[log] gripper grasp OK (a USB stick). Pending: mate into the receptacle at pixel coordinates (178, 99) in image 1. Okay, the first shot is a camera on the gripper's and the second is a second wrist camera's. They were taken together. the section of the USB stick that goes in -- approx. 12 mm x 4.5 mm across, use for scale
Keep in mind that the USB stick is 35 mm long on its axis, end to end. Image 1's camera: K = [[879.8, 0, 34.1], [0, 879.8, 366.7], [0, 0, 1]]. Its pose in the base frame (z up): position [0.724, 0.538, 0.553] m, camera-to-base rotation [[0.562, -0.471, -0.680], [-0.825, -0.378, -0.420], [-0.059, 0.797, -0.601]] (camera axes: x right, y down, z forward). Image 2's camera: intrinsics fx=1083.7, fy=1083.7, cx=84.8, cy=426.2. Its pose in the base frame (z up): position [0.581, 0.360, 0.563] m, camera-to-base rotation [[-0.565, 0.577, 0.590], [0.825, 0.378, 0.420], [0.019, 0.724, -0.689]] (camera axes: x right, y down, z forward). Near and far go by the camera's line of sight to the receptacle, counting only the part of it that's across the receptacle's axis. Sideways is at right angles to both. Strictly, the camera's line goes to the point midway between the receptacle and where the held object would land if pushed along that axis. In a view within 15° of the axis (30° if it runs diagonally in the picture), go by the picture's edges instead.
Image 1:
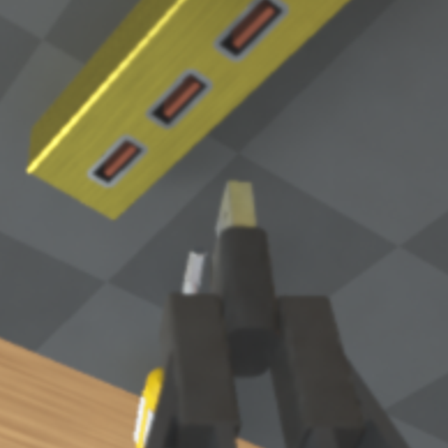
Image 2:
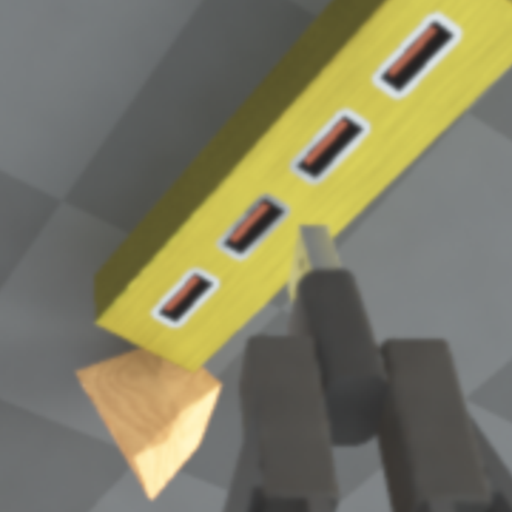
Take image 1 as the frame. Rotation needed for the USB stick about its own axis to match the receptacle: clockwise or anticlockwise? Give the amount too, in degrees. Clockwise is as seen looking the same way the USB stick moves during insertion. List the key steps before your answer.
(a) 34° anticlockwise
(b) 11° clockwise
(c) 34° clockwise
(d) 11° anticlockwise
Across its leading end, its midline runs from (221, 204) to (245, 205)
Matched to the receptacle, that would run from (224, 199) to (242, 210)
So it's rolled about 34° anticlockwise
Answer: c

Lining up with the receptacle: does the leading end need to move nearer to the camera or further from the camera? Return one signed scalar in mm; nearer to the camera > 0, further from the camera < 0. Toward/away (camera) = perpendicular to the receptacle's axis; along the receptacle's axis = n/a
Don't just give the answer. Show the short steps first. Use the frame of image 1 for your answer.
Image 1: leading end at (233, 205), receptacle at (178, 99)
Image 2: leading end at (307, 255), receptacle at (329, 147)
Let g be the gap along the axis, d the offset away from image 1's camera, and s the offset to the right in image 1
s ≈ 8.8 mm
In image 1 it looks 20.1 mm out along the axis: 0.59 g + 0.81 d - 0.03 s = 20.1
In image 2 it looks 14.4 mm out along the axis: 0.57 g - 0.81 d - 0.16 s = 14.4
Solving: g = 31.2 mm, d = 2.4 mm
Answer: 2.4

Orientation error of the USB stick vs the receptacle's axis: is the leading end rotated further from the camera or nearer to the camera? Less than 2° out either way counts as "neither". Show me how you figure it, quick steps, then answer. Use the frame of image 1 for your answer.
If it were straight, the USB stick would be seen about 43° from end-on
It's seen about 44° from end-on
Its tail end leans 44 - 43 = 1° further from the camera, so its leading end points nearer to the camera
Answer: neither

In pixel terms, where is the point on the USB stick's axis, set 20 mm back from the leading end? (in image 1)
(241, 285)

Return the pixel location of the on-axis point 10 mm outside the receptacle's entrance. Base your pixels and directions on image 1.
(180, 130)

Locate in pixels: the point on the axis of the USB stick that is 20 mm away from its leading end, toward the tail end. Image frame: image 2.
(330, 338)

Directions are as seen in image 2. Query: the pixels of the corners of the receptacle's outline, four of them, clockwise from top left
(344, 114), (365, 128), (315, 179), (295, 166)

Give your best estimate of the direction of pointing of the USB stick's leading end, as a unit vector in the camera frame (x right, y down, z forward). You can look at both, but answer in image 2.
[-0.03, -0.71, 0.70]

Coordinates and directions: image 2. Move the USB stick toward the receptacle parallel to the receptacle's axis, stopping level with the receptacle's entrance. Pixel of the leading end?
(278, 146)

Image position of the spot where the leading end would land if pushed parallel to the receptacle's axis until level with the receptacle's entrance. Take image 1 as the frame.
(221, 102)

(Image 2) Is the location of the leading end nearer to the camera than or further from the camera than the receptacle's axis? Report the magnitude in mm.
3.7 mm nearer

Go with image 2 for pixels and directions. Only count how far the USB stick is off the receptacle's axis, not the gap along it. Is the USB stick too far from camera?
No

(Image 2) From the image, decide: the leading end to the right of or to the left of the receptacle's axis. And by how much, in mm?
8.3 mm left
